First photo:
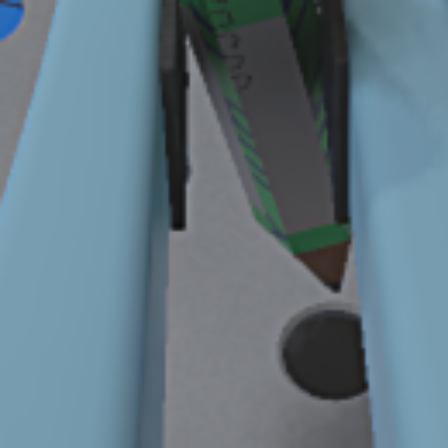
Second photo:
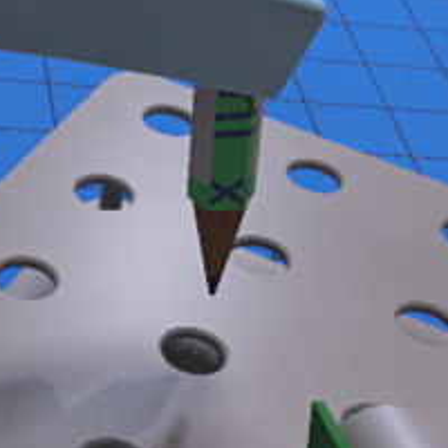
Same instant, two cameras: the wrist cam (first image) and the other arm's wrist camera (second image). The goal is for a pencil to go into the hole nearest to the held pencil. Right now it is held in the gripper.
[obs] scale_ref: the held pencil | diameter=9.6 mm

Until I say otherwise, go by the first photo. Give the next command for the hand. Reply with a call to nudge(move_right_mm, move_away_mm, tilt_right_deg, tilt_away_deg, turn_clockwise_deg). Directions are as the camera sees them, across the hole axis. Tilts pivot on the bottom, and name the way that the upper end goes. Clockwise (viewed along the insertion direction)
nudge(0.0, -0.2, 8, 6, 0)
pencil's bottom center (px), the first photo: (335, 288)
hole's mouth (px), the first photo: (334, 351)
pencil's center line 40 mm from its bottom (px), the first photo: (263, 56)
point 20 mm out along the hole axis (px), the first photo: (337, 239)
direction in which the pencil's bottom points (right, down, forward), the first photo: [0.18, 0.53, 0.83]
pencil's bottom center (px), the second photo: (212, 293)
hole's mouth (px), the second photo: (194, 350)
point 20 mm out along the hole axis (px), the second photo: (225, 247)
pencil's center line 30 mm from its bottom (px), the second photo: (228, 105)
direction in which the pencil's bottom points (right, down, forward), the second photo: [0.03, 0.77, 0.63]
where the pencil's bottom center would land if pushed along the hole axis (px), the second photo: (195, 350)
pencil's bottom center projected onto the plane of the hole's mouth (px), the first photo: (334, 349)
